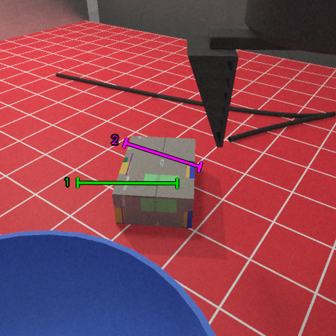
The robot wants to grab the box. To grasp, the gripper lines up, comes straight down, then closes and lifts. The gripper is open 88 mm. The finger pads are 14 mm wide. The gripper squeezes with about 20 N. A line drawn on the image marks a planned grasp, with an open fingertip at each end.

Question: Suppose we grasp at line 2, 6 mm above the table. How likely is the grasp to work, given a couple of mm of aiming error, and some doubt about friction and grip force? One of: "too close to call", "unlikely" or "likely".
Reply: unlikely
